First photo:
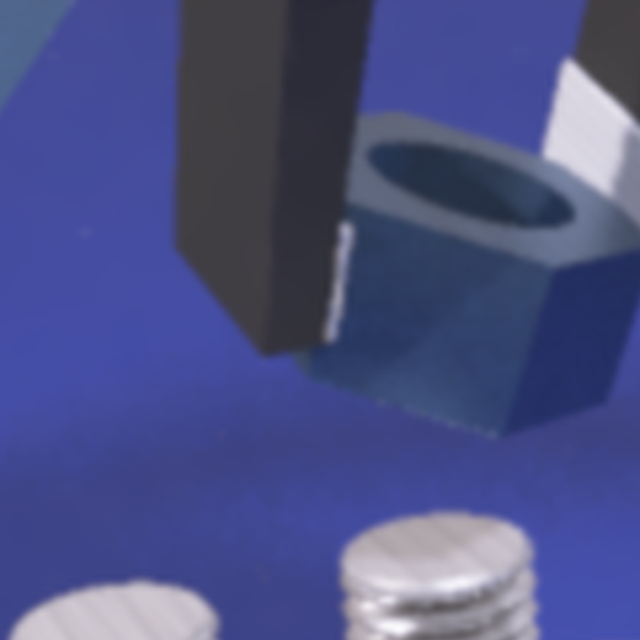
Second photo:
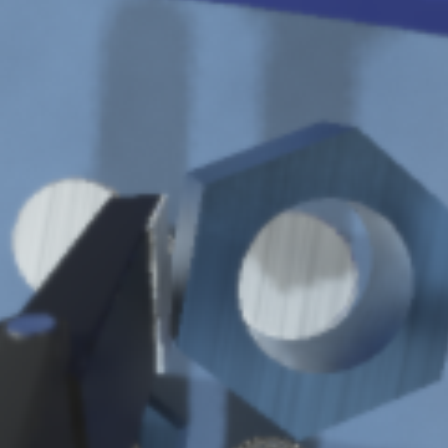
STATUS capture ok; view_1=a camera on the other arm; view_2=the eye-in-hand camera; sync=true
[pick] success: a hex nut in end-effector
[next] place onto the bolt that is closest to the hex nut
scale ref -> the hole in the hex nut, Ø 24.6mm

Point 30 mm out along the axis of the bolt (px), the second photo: [288, 259]
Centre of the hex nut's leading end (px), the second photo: [295, 262]
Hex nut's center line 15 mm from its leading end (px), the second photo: [318, 280]
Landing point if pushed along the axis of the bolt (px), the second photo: [298, 274]
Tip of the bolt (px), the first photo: [435, 547]
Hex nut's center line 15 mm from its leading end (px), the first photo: [459, 228]
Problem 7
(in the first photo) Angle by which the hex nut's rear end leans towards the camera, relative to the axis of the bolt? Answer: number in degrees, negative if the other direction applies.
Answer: 6
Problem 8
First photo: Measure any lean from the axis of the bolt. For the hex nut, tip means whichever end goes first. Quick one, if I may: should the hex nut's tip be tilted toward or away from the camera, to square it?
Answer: Toward
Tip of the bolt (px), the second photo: [292, 274]
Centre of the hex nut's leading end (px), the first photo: [425, 349]
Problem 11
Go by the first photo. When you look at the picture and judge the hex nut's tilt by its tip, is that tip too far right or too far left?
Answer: The tip is too far left.
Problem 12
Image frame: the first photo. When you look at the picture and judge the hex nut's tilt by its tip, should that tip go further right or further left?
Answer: The tip should go further right.
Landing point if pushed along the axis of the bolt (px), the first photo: [442, 545]
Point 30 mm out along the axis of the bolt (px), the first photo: [415, 307]
